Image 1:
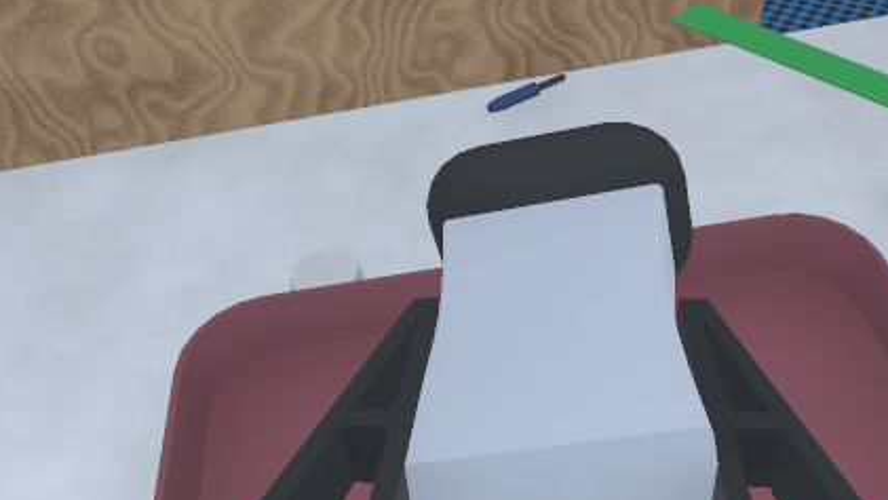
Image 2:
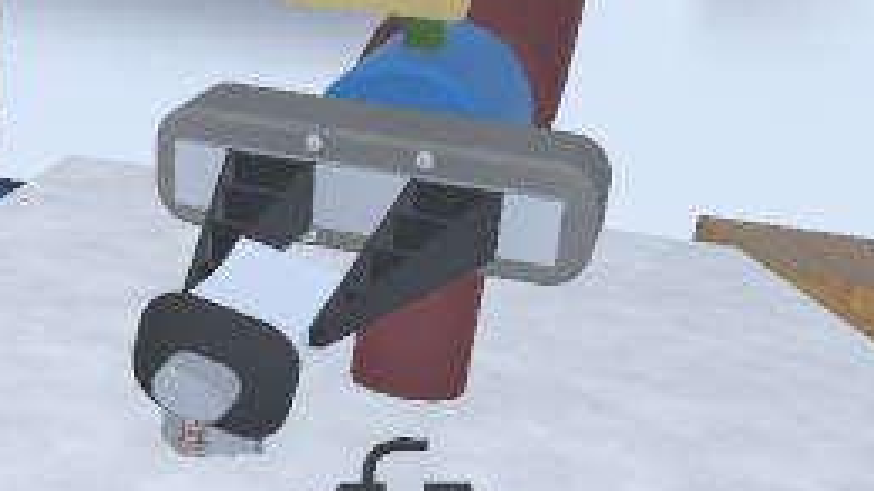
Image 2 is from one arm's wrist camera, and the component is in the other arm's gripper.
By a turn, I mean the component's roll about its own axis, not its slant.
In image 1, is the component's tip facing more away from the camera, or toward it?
Away

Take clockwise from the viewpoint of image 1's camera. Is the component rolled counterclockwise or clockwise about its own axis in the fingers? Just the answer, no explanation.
Counterclockwise
